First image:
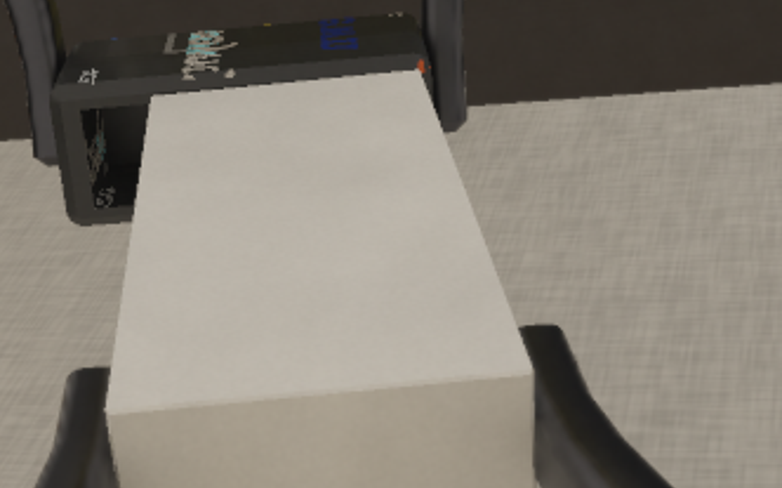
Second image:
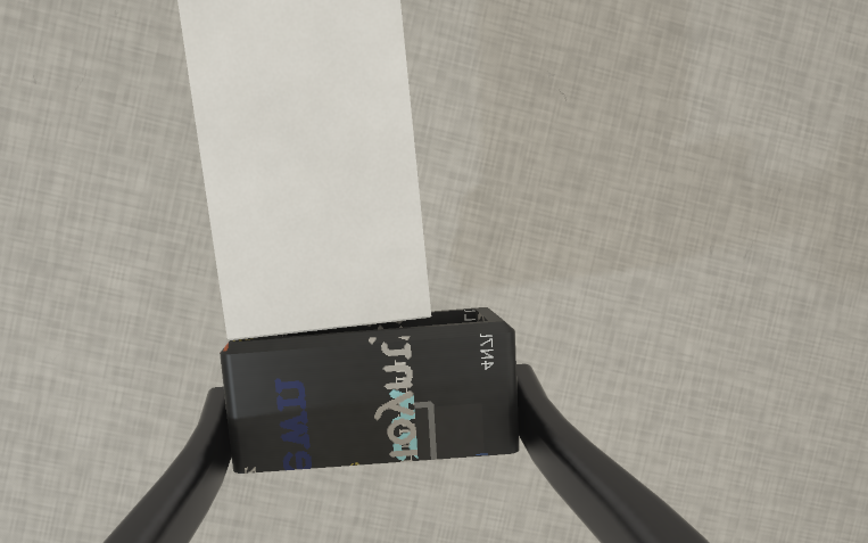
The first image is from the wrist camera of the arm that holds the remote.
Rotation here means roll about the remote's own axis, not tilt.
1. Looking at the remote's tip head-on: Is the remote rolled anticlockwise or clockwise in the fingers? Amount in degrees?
0°
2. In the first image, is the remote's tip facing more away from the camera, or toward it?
Away
